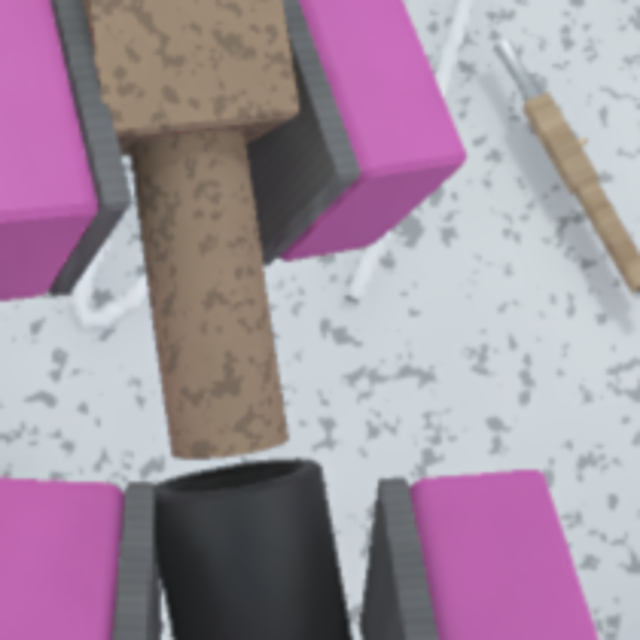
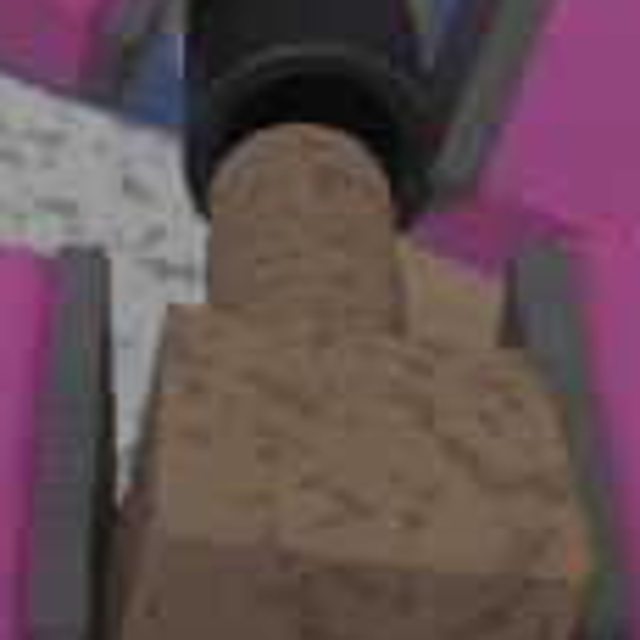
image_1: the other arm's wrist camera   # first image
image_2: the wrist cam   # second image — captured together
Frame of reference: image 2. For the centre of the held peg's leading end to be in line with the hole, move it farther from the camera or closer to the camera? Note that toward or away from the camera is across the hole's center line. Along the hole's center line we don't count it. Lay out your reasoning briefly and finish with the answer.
Image 2: tip at (299, 203), hole at (312, 162)
Image 1: tip at (230, 447), hole at (233, 476)
Let g be the gap along the axis, d the offset away from image 2's camera, and s the offset to the right in image 2
s ≈ -0.9 mm
In image 2 it looks 2.2 mm out along the axis: 0.47 g + 0.88 d + 0.01 s = 2.2
In image 1 it looks 2.4 mm out along the axis: 0.99 g + 0.14 d - 0.07 s = 2.4
Solving: g = 2.2 mm, d = 1.4 mm
Final answer: Closer
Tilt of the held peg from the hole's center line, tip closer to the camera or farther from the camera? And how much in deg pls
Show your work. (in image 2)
If it were straight, the held peg would be seen about 29° from end-on
It's seen about 27° from end-on
Its tail end leans 29 - 27 = 2° closer to the camera, so its tip points farther from the camera
Final answer: Farther, 2°
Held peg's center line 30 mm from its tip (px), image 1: (179, 90)
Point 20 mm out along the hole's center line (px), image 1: (191, 235)
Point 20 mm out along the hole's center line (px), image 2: (332, 362)
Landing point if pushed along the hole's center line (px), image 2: (297, 184)
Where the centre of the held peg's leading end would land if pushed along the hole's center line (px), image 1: (235, 472)
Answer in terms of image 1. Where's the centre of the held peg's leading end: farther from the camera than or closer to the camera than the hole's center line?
Farther
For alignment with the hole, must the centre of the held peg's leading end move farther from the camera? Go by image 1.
No
